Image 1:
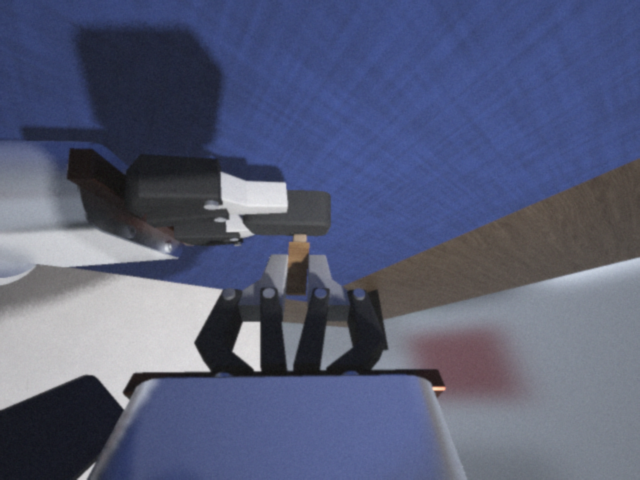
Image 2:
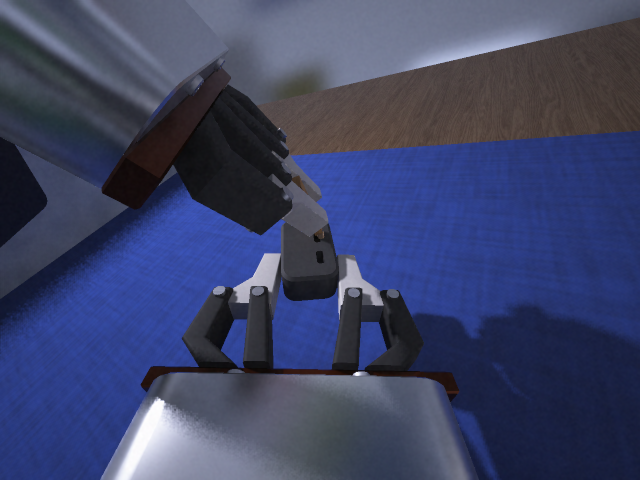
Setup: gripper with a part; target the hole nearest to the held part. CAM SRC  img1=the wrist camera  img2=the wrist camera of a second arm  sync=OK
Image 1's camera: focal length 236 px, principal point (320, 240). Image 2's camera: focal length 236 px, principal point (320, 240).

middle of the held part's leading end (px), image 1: (299, 235)
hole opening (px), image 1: (298, 233)
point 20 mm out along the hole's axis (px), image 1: (297, 272)
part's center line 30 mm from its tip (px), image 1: (296, 291)
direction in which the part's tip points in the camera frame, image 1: [0.01, -0.85, 0.53]
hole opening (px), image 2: (317, 236)
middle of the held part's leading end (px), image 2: (320, 233)
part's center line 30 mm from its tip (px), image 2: (297, 185)
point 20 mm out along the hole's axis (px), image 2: (317, 202)
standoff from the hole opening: 0.9 mm
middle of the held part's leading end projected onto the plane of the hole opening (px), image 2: (320, 235)
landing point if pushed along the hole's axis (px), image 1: (299, 234)

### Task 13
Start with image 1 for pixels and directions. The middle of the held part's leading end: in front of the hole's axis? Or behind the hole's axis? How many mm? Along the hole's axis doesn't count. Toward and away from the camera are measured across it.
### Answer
behind, 1.9 mm

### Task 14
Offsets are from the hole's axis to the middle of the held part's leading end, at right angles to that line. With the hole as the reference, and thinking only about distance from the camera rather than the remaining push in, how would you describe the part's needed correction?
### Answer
Closer to the camera

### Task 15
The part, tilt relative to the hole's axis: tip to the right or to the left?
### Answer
right

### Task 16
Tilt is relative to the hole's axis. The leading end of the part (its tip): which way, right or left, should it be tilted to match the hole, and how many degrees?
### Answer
Left, 2.2°

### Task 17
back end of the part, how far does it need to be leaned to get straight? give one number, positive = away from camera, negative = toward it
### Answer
+20.2°

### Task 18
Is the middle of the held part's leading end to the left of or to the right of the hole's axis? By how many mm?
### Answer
right, 1.0 mm

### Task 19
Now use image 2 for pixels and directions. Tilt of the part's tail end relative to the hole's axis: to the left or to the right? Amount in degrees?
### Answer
left, 19.8°

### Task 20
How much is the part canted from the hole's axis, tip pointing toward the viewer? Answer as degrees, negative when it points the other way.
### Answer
-4.7

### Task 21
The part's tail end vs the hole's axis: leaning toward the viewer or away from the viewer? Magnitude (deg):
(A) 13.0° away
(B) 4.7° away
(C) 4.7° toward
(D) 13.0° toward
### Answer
C

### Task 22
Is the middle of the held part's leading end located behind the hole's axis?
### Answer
yes

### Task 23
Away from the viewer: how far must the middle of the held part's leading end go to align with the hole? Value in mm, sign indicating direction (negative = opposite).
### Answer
-1.2
